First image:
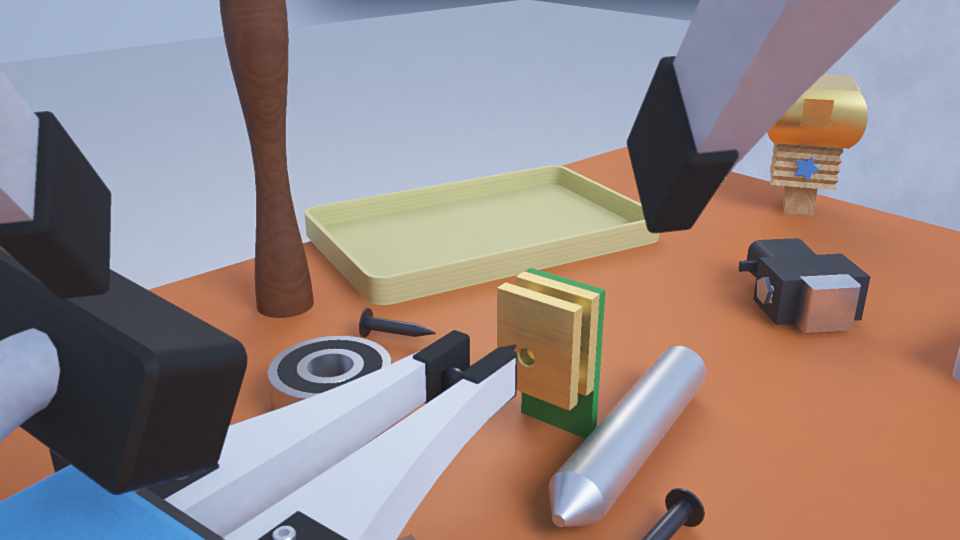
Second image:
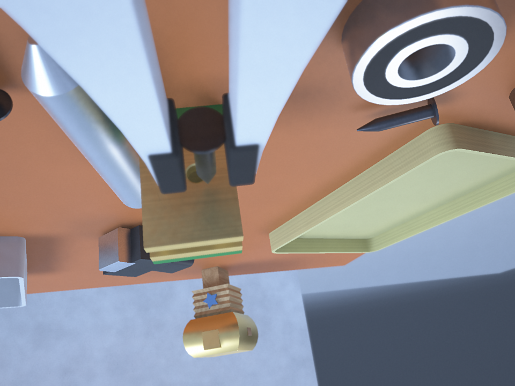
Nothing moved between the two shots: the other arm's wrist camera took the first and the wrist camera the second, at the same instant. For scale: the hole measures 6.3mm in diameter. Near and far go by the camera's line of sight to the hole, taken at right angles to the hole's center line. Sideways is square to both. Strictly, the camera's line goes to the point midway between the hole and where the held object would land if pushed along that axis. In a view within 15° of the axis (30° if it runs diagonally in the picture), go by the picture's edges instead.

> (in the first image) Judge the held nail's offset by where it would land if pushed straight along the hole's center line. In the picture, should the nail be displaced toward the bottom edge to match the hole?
Yes
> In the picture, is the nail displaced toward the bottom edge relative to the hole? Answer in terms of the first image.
No
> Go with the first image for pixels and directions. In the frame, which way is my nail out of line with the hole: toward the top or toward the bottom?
top
